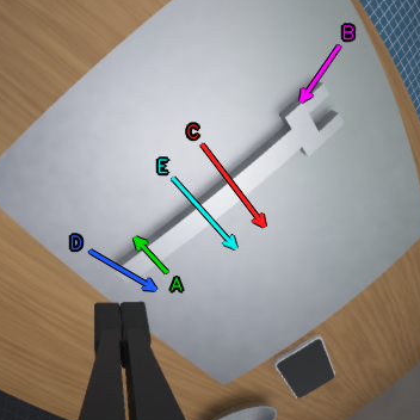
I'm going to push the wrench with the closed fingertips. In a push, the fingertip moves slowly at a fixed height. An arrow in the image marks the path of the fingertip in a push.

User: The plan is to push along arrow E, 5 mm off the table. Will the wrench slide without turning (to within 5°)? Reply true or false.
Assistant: false
